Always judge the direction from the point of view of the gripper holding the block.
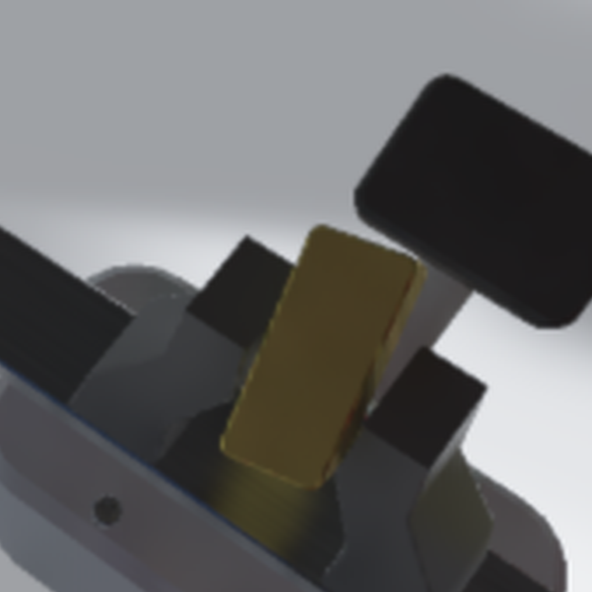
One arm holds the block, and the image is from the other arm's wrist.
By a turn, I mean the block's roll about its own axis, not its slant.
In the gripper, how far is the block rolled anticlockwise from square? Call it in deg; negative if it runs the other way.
-11

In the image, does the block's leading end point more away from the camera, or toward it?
toward

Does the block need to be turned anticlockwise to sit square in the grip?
yes
